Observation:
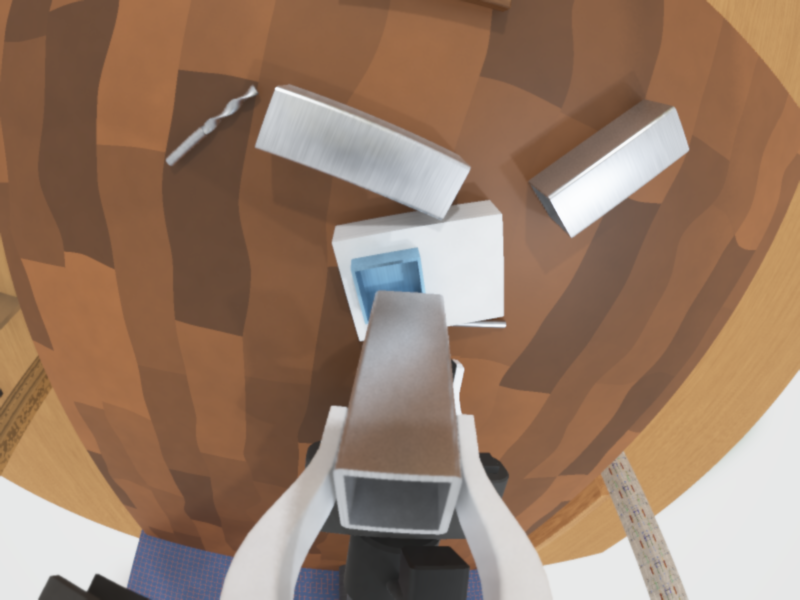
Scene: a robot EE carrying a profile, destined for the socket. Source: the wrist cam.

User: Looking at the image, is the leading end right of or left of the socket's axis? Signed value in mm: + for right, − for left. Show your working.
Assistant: Leading end at [408, 322], socket at [391, 292]
Gap along the axis ≈ 27.5 mm
Pushed straight in, it lands at [403, 289]
Its miss has a component of 12.2 px right
Scale that way ≈ 1.95 px/mm
Offset = 12.2 / 1.95 = 6.3 mm
Answer: 6.3
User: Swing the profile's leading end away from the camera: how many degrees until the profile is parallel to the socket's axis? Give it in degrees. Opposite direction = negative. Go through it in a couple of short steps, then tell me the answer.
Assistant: Leading end at [408, 322]
50 mm back along its center line: [403, 396]
If it were straight, that would be at [420, 407]
The difference has a component of 11.5 px toward the camera
At about 1.86 px/mm, that's 11.5 / 1.86 = 6.2 mm
Its rear end leans asin(6.2 / 50) = 7° that way, so its leading end points away from the camera
Answer: -7
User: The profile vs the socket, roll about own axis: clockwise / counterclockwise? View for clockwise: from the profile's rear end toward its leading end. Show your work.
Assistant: Across its leading end, its midline runs from [374, 319] to [441, 324]
Matched to the socket, that would run from [375, 325] to [441, 318]
So it's rolled about 12° clockwise
Answer: clockwise
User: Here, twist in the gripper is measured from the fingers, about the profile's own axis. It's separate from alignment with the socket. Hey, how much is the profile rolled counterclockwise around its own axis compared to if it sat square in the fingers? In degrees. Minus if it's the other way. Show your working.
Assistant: Across its leading end, its midline runs from [374, 319] to [441, 324]
Square in the fingers, that would run from [374, 319] to [441, 324]
So it's rolled about 0°
Answer: 0
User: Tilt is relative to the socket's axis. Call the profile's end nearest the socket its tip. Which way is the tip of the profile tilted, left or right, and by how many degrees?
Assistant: Right, 6 degrees
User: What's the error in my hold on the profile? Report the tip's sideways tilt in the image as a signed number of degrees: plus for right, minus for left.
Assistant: 6°
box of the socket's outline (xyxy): [354, 260, 425, 321]
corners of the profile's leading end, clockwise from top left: [375, 290], [444, 294], [437, 351], [374, 347]
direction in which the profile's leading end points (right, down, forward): [0.05, -0.46, 0.89]
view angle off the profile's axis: 31 degrees
